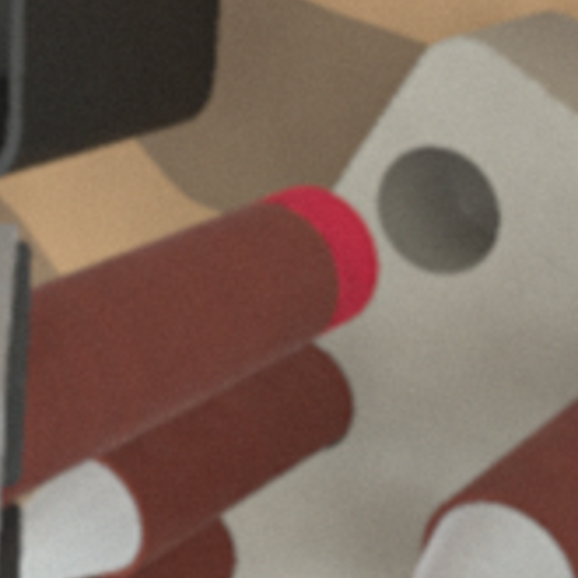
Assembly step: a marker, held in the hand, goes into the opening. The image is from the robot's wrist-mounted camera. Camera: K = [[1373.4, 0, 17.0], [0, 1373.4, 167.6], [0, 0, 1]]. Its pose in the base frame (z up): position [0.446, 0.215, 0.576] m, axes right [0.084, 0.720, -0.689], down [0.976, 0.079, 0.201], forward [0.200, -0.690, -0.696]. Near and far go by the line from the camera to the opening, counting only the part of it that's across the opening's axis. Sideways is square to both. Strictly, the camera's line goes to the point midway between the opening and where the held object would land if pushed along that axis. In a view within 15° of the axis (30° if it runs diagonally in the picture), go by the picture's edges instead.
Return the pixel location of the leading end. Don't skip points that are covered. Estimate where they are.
[318, 254]
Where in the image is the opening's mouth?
[436, 210]
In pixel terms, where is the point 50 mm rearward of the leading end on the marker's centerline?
[57, 373]
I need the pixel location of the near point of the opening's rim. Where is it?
[492, 185]
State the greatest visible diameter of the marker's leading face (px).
130 px
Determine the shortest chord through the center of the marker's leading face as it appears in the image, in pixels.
105 px
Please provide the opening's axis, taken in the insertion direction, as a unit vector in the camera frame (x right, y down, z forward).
[0.69, -0.20, 0.70]
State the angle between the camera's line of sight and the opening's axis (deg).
31°
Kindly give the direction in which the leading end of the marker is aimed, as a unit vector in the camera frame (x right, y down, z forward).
[0.69, -0.20, 0.70]
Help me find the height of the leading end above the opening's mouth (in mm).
35 mm
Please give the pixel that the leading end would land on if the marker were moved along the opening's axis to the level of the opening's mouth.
[446, 196]
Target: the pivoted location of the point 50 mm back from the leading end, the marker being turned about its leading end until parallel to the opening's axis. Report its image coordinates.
[57, 373]
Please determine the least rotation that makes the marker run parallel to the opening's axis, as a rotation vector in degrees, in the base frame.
[0, 0, 0]
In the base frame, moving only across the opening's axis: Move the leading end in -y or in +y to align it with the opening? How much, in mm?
-y, 2 mm
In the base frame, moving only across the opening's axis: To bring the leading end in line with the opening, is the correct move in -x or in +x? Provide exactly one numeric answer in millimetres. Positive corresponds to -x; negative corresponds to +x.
-2
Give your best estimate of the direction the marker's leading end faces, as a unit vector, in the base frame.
[0.00, 0.00, -1.00]
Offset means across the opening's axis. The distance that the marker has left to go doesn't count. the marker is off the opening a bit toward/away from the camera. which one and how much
toward, 3 mm
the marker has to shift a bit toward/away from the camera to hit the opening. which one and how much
away, 3 mm
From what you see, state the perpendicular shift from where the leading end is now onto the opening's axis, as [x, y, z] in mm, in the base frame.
[2.4, -1.6, 0.0]
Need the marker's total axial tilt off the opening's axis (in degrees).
0°
